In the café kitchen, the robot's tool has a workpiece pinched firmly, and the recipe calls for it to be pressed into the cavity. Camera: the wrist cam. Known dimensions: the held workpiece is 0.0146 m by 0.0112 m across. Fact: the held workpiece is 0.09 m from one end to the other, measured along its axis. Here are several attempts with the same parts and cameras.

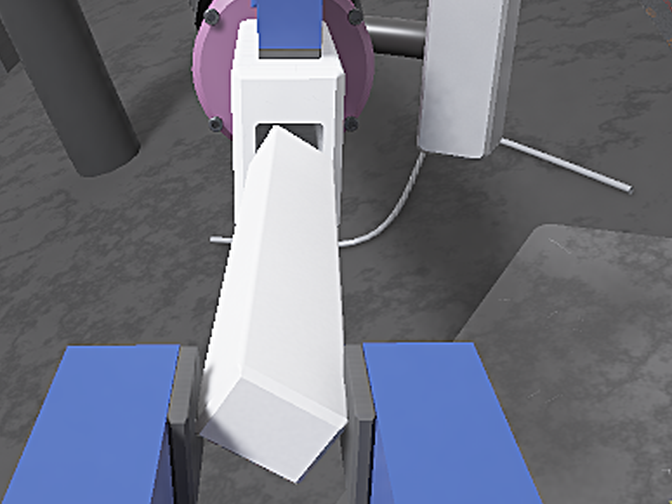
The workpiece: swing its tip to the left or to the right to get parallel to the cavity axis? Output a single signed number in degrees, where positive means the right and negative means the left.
-3.1

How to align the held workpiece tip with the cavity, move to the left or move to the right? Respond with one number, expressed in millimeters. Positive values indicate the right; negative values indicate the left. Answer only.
-0.2

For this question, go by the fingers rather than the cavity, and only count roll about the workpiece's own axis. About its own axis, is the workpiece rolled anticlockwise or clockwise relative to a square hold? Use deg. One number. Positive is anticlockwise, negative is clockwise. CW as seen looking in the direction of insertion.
-31.7

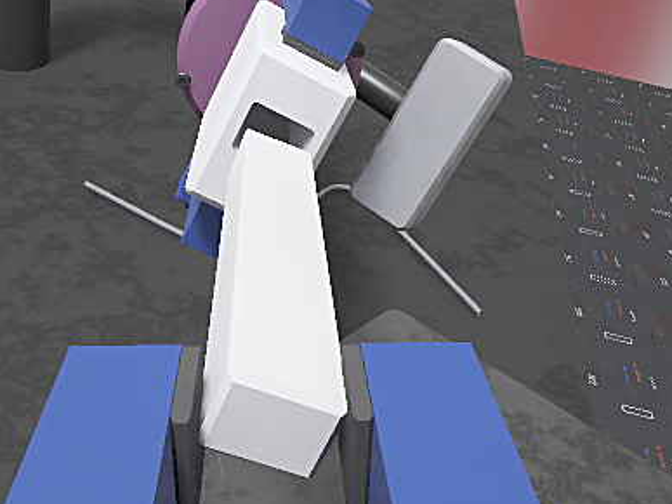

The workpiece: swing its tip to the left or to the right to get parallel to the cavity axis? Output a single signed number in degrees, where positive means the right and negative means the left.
0.0

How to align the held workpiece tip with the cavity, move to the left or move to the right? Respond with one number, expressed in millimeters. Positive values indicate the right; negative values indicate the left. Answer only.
0.8

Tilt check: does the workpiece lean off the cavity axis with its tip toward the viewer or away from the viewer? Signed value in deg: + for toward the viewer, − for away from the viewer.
0.0

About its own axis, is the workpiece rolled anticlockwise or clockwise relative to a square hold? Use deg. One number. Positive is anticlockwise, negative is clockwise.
-22.4

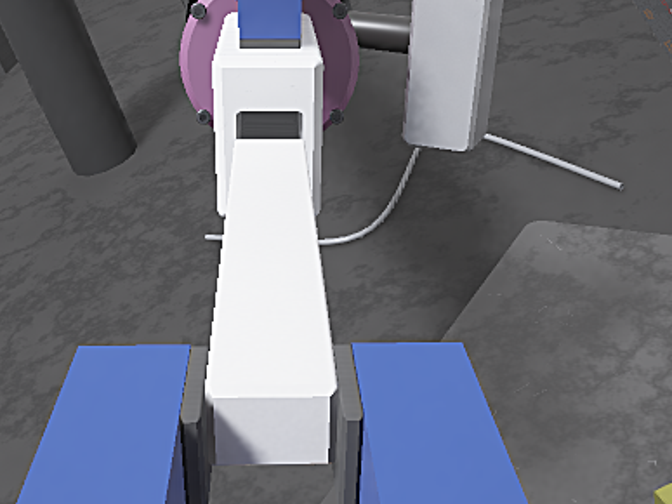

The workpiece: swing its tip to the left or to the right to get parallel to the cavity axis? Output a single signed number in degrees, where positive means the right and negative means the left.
0.0

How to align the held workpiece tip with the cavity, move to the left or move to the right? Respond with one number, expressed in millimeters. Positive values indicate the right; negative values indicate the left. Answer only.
0.0

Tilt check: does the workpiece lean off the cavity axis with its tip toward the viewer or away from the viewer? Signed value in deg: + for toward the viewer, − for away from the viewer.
0.0

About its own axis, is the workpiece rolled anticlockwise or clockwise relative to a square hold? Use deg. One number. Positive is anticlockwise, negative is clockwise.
0.0

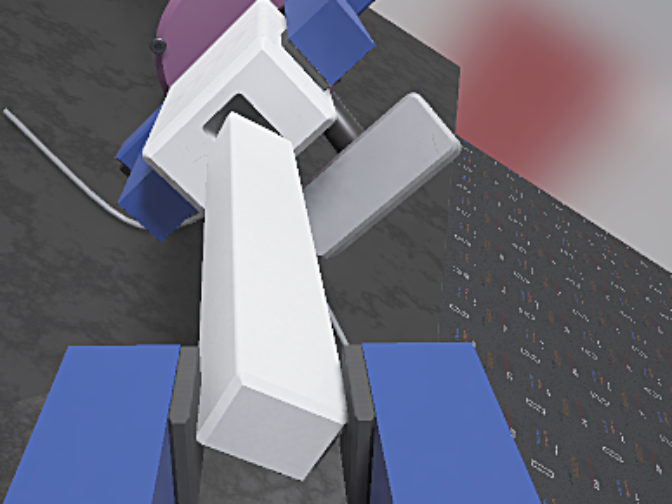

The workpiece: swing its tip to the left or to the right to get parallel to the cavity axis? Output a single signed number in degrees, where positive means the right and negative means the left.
3.0

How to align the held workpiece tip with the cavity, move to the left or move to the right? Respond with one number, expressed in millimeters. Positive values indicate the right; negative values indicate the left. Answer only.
-1.4

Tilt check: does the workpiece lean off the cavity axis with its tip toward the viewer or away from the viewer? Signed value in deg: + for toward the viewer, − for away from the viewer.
2.3

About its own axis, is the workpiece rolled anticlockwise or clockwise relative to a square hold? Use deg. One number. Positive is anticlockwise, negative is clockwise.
-29.0

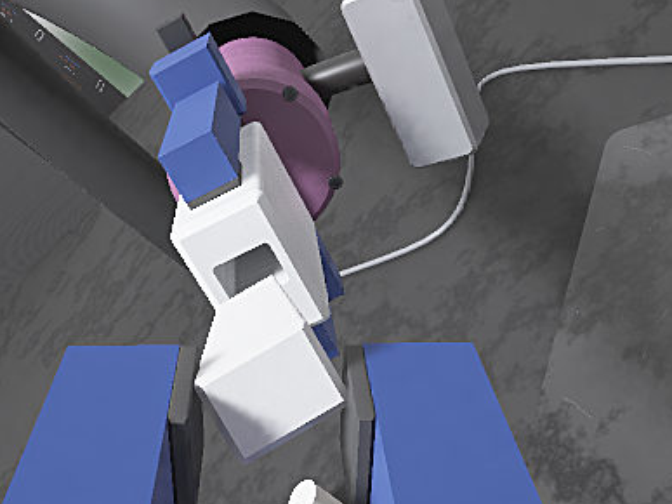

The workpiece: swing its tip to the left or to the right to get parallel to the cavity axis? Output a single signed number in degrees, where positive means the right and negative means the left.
0.9

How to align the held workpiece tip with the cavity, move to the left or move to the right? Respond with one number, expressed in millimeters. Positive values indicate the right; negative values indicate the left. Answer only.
-1.4

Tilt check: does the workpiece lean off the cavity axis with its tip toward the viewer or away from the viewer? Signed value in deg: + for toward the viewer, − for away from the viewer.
-23.3

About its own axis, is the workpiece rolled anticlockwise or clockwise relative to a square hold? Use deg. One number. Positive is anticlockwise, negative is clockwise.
29.6

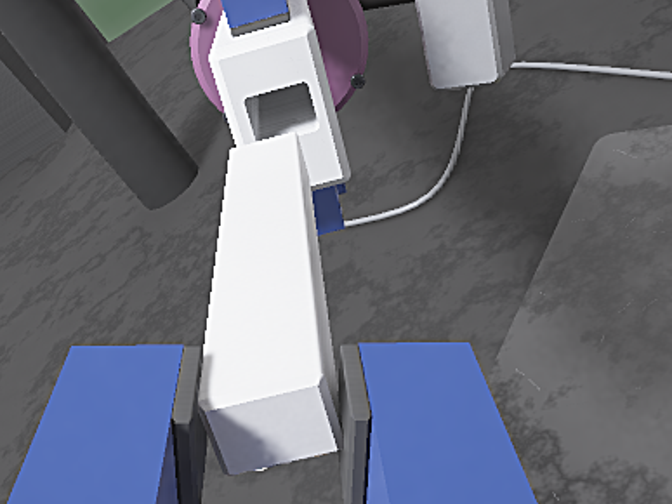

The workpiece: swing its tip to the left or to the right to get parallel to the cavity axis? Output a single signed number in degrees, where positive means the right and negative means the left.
0.0

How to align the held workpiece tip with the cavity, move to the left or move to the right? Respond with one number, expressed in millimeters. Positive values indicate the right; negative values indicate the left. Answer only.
3.0

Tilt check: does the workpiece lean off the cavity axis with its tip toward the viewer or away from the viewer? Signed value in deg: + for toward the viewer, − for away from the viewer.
0.0

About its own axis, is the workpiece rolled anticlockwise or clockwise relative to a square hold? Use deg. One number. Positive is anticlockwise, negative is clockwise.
15.4
